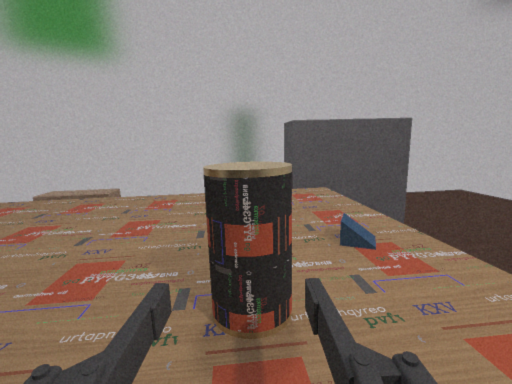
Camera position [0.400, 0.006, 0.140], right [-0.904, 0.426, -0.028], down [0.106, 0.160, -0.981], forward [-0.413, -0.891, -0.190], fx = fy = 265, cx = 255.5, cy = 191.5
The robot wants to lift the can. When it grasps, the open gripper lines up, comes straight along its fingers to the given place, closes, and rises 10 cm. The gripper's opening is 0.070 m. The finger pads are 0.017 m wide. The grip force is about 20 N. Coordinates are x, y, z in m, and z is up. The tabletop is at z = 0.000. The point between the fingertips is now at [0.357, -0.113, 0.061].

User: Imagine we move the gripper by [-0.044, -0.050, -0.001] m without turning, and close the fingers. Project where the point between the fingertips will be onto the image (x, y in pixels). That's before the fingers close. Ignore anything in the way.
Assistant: [267, 247]

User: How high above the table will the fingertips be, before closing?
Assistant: 0.060 m

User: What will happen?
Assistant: A finger hits the can on the way in.

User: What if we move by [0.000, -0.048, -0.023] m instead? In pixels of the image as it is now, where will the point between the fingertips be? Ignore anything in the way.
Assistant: [214, 289]
